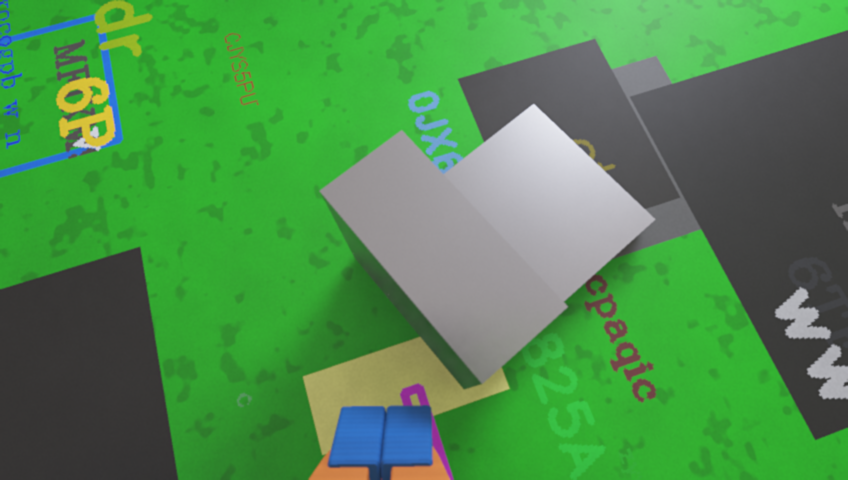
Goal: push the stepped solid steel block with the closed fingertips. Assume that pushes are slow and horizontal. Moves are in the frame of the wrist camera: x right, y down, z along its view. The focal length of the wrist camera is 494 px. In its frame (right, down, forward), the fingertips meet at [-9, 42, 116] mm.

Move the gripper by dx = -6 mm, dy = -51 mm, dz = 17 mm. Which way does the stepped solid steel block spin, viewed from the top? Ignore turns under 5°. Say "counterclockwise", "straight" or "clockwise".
clockwise

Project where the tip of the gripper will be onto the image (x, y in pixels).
[369, 204]

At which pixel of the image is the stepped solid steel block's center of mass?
[469, 254]

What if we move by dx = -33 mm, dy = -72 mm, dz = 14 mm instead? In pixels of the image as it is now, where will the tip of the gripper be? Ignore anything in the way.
[262, 122]

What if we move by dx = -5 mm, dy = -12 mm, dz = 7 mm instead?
[370, 359]
